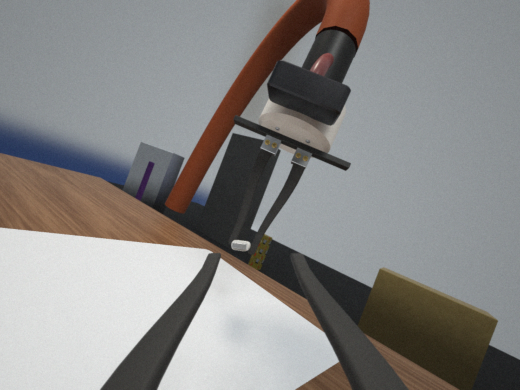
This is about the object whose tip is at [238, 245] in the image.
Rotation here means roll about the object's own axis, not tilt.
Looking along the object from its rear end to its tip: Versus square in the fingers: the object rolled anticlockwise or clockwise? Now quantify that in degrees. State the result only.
18° clockwise
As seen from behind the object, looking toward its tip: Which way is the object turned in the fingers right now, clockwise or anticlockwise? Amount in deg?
18° clockwise
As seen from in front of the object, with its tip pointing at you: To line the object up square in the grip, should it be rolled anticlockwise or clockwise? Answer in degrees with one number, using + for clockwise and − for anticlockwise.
+18
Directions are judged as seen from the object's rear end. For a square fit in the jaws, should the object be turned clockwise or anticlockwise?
Anticlockwise
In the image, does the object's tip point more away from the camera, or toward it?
Toward
